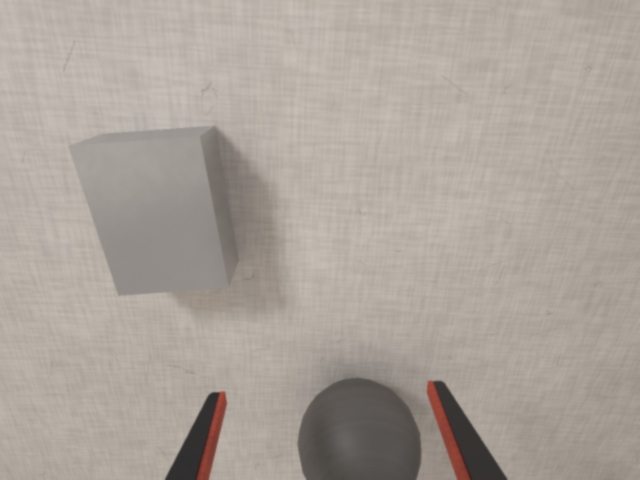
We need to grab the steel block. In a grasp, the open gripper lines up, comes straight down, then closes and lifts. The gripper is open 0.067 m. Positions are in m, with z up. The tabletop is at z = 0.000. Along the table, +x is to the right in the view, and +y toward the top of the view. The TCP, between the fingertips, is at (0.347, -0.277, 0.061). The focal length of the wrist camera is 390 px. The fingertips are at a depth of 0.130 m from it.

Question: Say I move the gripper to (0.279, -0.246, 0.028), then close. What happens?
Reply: The fingers miss it, and close on air.

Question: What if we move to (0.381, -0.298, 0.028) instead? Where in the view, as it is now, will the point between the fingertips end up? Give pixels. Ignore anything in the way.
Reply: (399, 366)

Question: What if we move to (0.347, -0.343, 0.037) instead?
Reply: (323, 458)

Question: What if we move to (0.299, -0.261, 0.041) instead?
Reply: (190, 318)

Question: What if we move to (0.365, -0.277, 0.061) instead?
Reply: (380, 390)

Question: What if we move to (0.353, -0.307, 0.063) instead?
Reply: (342, 456)

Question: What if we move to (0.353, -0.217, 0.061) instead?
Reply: (349, 225)

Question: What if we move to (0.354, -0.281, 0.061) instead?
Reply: (346, 398)
